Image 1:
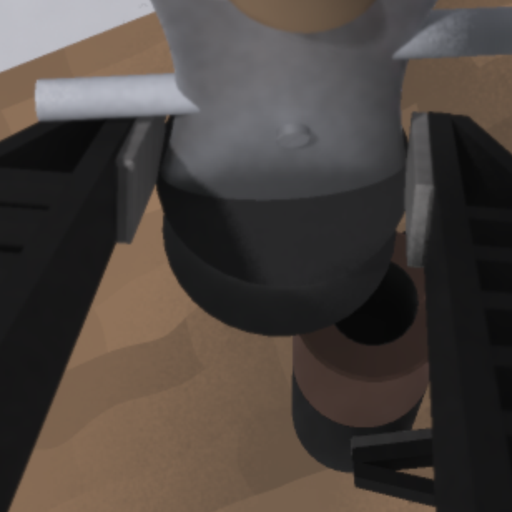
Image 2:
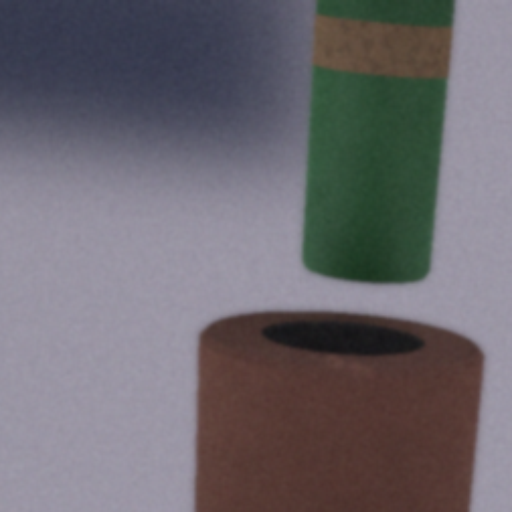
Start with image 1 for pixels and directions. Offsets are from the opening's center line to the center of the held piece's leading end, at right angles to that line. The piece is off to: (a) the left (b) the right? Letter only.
a
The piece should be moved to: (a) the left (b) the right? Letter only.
b
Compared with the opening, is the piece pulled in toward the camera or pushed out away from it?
Pulled in
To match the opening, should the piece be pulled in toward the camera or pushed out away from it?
Pushed out
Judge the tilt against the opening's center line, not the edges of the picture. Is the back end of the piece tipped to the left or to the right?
right
